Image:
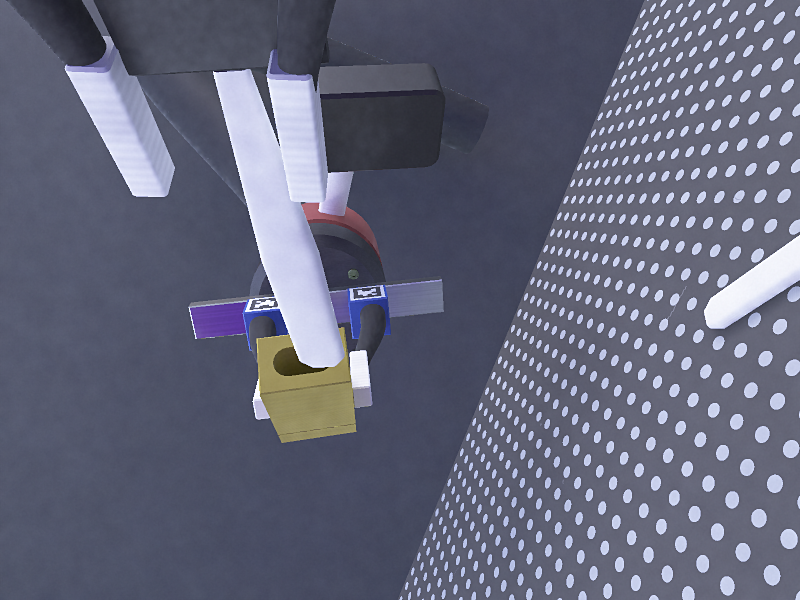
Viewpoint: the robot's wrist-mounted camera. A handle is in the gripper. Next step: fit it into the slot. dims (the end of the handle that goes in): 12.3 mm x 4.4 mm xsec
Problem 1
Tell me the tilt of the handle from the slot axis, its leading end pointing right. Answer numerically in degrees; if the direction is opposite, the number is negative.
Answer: 3

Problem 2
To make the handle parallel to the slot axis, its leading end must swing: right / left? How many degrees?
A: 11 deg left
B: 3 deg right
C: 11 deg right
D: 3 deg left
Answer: D

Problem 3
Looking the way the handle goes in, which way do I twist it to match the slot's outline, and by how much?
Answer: Counterclockwise, 8°

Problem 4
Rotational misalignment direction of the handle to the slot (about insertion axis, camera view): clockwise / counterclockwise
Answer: clockwise

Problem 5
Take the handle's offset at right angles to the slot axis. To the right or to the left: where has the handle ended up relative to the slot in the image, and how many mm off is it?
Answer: To the right, 5 mm

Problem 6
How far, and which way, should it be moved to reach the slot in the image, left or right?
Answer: 5 mm left

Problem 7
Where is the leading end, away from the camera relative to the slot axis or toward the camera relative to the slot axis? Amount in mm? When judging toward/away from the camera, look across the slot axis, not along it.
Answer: Toward, 5 mm

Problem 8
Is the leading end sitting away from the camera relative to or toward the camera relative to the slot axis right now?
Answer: Toward

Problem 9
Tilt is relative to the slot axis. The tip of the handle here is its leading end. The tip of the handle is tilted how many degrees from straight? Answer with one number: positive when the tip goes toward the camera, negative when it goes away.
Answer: +7°

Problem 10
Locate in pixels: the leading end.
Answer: (324,363)

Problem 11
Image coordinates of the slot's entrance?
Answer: (303,359)

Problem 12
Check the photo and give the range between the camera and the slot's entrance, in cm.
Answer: 17.1 cm

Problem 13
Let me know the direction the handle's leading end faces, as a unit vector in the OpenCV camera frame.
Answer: [0.06, 0.59, 0.81]

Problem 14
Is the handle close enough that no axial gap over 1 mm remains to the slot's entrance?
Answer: No

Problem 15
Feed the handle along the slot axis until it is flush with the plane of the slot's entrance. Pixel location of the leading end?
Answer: (325,371)

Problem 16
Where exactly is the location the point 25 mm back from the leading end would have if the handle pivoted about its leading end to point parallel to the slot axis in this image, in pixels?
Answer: (315,319)
